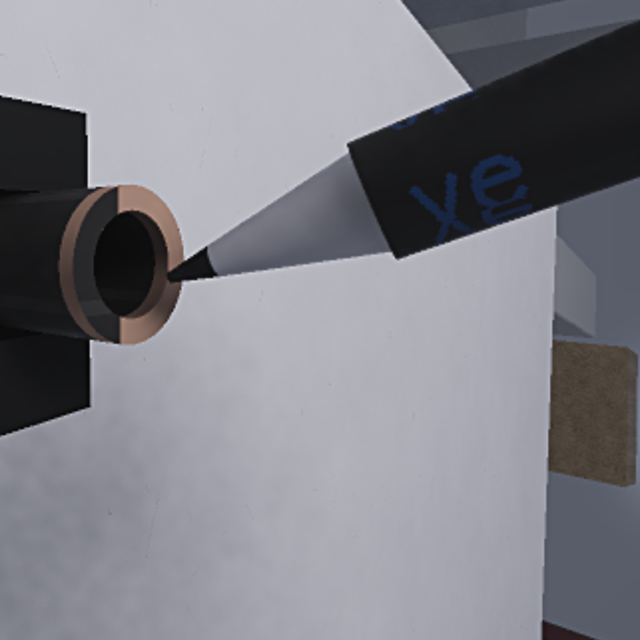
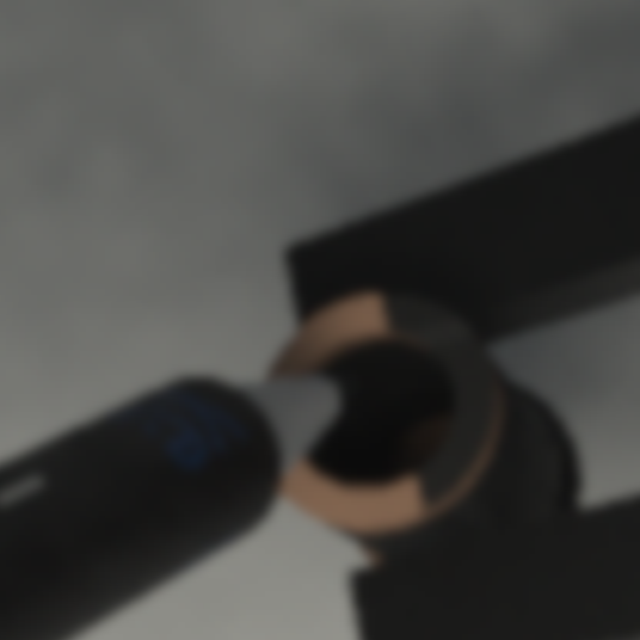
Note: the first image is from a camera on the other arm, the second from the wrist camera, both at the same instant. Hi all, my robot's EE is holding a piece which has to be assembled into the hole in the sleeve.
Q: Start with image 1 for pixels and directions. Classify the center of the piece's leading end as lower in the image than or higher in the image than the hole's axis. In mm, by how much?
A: Lower, 1.6 mm
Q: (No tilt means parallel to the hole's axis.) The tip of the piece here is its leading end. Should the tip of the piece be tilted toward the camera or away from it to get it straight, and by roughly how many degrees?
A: Away from the camera, 18.2°
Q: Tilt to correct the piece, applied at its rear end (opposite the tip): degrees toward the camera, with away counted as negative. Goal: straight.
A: 18.2°
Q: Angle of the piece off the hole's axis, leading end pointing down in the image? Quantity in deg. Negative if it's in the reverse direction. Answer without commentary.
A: +21.9
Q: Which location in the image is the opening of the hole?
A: [133, 264]
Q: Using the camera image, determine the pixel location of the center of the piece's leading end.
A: [169, 277]
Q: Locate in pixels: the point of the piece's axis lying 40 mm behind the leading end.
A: [504, 150]
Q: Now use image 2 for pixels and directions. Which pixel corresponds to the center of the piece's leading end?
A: [350, 382]
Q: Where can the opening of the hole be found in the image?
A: [371, 411]
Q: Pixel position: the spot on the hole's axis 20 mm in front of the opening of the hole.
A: [318, 365]
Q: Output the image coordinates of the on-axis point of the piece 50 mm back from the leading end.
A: [39, 549]
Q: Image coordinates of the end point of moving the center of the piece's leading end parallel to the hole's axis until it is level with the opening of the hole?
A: [365, 395]
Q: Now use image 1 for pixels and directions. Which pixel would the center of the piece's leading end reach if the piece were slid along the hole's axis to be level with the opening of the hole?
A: [135, 276]
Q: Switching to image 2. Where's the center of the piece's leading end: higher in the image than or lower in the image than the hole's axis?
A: Higher
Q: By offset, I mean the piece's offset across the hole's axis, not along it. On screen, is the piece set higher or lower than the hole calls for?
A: higher
